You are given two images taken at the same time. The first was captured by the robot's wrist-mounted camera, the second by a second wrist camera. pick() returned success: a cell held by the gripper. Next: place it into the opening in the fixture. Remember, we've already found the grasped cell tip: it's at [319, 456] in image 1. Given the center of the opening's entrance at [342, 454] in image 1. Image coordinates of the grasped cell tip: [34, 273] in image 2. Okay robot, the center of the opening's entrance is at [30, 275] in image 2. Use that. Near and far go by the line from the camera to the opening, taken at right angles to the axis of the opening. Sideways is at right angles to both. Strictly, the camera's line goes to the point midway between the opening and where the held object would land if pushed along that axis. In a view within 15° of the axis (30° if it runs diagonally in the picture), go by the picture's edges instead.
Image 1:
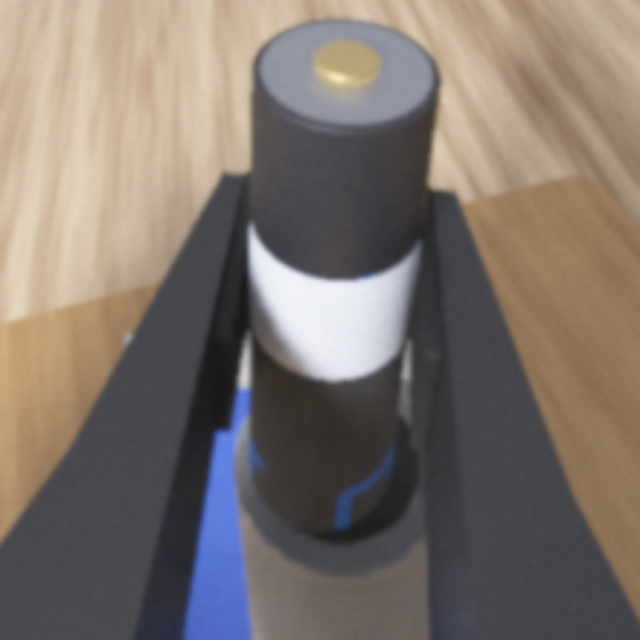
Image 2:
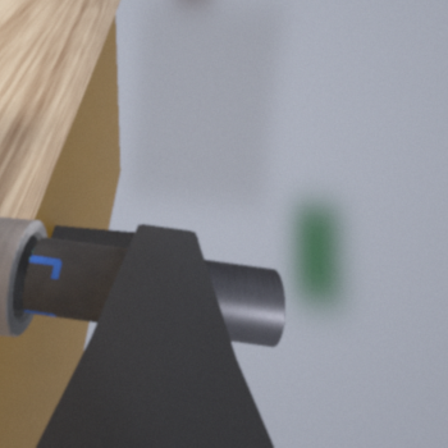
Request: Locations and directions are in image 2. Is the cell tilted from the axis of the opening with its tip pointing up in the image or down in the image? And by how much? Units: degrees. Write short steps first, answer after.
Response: Tip at [34, 273]
50 mm back along its center line: [205, 297]
If it were straight, that would be at [206, 289]
The difference has a component of 8.0 px down in the image
At about 3.72 px/mm, that's 8.0 / 3.72 = 2.2 mm
Its back end leans asin(2.2 / 50) = 3° that way, so its tip points up in the image
Final answer: Up, 3°

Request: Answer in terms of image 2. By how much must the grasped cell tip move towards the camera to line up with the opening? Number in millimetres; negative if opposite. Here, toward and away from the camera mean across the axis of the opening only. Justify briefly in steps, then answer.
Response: Image 2: tip at [34, 273], opening at [30, 275]
Image 1: tip at [319, 456], opening at [342, 454]
Let g be the gap along the axis, d the offset away from image 2's camera, and s the offset downward in image 2
s ≈ -0.7 mm
In image 2 it looks 1.1 mm out along the axis: 0.95 g + 0.3 d = 1.1
In image 1 it looks -3.4 mm across the axis (right is positive): 0.79 d + 0.61 s = -3.4
Solving: g = 2.3 mm, d = -3.8 mm
Final answer: -3.8

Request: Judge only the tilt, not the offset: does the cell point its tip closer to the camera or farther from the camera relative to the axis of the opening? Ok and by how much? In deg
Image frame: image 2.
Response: Closer, 3°

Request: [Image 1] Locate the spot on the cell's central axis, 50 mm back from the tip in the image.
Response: [337, 203]

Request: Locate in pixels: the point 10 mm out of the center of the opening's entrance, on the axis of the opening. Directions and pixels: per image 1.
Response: [341, 412]

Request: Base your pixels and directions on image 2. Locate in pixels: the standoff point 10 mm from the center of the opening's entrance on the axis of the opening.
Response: [63, 278]

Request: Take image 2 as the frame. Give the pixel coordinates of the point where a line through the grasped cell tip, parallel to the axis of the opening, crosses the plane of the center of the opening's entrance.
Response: [26, 273]

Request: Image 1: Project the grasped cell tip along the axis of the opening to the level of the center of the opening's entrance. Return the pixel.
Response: [320, 466]

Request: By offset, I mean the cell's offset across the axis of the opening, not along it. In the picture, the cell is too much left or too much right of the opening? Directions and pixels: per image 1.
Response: Too much left
